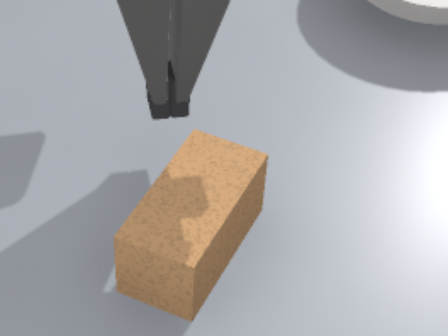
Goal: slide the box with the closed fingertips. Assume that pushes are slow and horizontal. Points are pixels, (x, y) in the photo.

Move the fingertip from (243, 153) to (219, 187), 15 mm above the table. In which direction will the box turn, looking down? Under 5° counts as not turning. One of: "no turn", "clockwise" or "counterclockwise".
no turn
